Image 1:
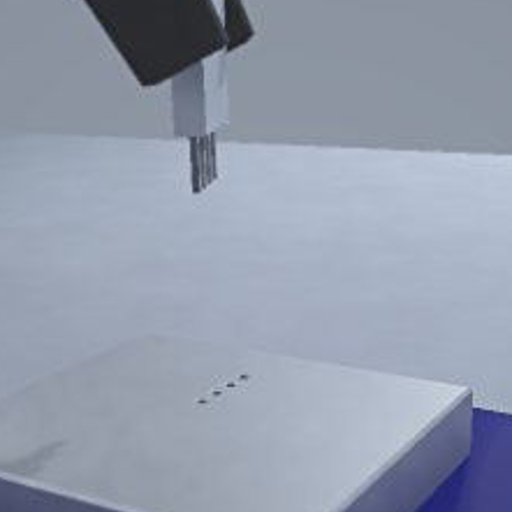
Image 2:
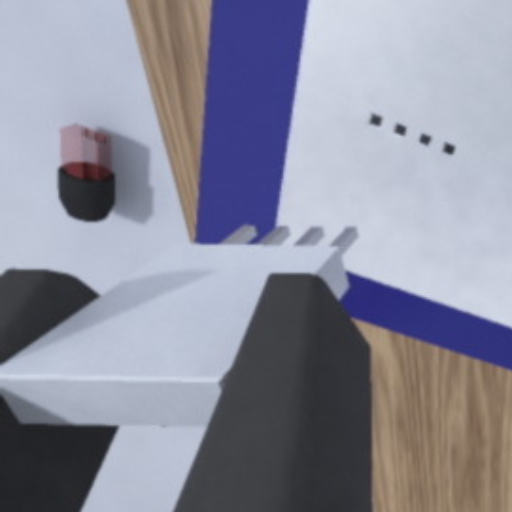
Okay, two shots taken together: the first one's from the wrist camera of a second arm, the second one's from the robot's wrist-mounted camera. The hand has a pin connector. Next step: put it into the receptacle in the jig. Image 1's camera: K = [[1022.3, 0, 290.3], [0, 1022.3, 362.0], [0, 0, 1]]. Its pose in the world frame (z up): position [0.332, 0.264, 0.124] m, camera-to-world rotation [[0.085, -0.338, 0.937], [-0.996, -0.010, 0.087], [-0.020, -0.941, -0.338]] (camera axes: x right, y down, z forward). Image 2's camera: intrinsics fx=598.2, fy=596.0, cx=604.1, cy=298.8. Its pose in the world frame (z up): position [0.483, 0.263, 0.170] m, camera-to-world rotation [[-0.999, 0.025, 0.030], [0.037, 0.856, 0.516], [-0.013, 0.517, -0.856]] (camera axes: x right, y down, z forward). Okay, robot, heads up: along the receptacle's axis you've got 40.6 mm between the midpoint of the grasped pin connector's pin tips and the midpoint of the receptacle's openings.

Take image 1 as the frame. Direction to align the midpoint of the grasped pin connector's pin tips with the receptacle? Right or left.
Right
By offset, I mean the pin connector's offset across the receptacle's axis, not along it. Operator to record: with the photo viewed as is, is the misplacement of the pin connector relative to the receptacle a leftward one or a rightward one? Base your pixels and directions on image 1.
Leftward
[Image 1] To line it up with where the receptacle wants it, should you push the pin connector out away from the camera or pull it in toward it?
Pull in
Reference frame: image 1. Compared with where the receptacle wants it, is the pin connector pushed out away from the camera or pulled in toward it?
Pushed out
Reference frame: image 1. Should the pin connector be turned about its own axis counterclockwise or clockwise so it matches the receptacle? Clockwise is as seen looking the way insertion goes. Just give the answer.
Clockwise
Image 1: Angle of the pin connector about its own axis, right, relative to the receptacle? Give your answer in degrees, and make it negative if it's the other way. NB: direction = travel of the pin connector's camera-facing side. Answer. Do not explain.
22
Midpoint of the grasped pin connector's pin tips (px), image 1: (205, 185)
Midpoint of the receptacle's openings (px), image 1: (223, 388)
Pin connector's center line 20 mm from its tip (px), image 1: (200, 80)
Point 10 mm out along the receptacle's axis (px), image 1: (221, 341)
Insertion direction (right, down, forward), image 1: [0.02, 0.94, 0.34]
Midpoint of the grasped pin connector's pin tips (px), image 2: (301, 230)
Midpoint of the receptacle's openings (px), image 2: (412, 135)
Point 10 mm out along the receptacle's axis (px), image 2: (397, 150)
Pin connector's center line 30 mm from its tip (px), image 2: (174, 349)
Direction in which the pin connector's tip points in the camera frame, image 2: [0.01, -0.52, 0.86]
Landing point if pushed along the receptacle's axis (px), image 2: (389, 149)
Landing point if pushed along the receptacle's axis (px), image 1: (214, 378)
